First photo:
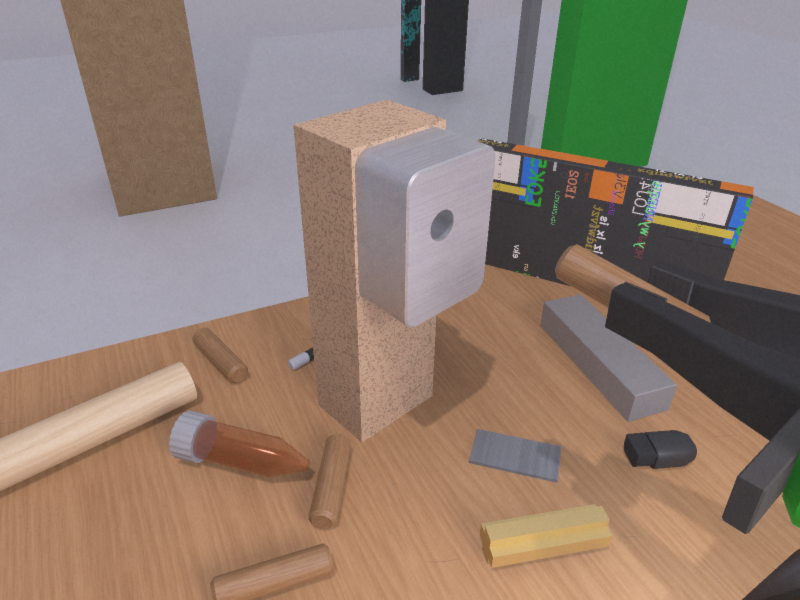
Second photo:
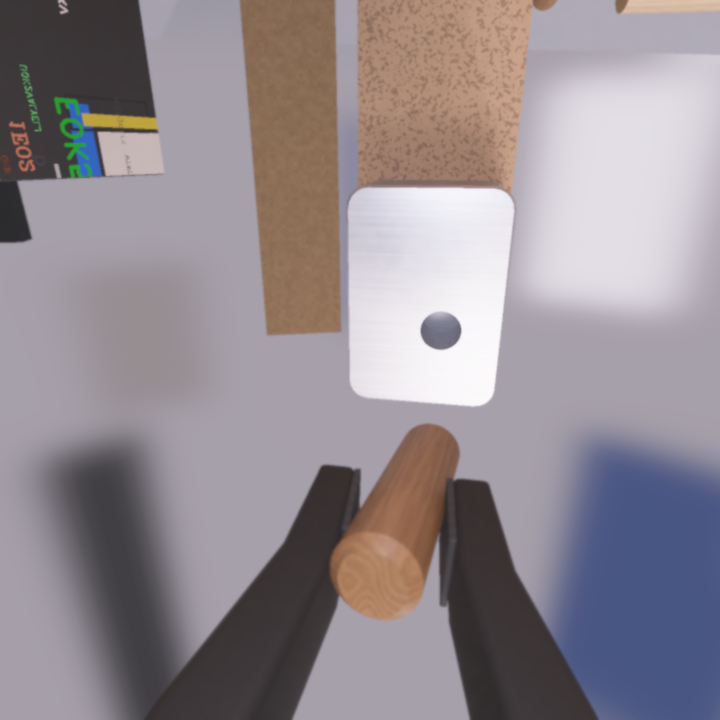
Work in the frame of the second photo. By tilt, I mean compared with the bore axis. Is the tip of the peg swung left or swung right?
It's swung right.
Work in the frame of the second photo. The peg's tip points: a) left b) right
b
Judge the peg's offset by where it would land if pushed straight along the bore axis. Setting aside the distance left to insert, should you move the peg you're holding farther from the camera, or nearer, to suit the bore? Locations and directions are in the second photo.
Nearer
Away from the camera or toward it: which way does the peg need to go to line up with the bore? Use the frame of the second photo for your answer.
toward
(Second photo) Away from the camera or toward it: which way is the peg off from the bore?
away
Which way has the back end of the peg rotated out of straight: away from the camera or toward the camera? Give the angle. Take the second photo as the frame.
Toward the camera, 11°
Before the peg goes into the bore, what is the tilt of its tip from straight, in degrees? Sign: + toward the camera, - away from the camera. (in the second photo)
-11°
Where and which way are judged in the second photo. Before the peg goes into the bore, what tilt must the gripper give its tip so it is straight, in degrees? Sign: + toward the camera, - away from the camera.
+11°
